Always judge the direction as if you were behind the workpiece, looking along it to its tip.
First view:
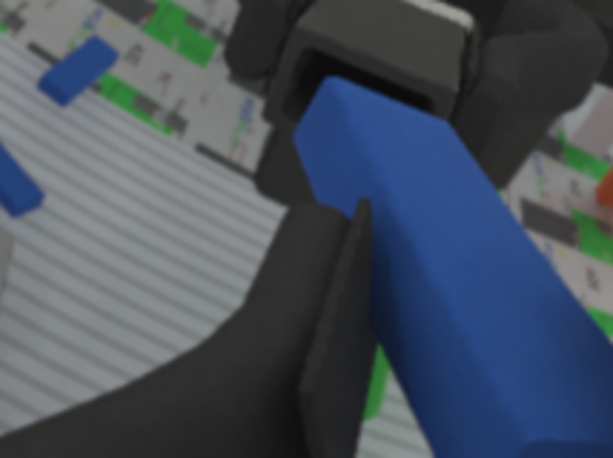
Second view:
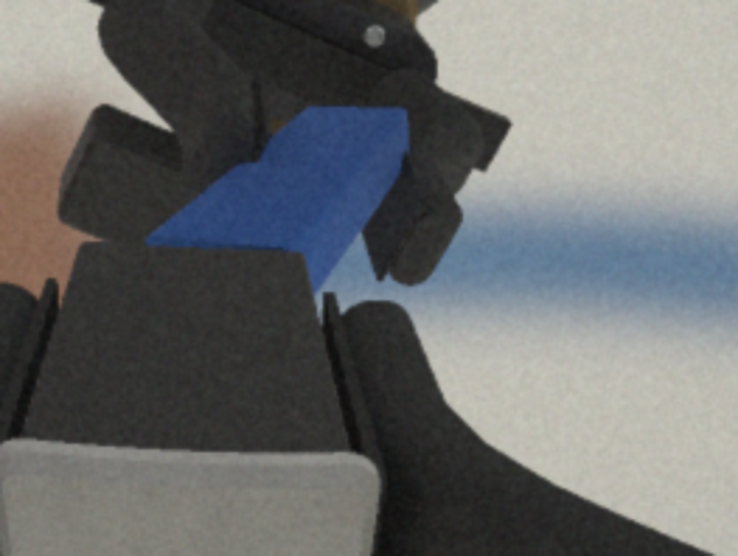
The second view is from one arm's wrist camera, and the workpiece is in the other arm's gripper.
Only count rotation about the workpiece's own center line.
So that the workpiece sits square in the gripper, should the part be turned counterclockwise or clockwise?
Counterclockwise
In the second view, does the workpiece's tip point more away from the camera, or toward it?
Toward
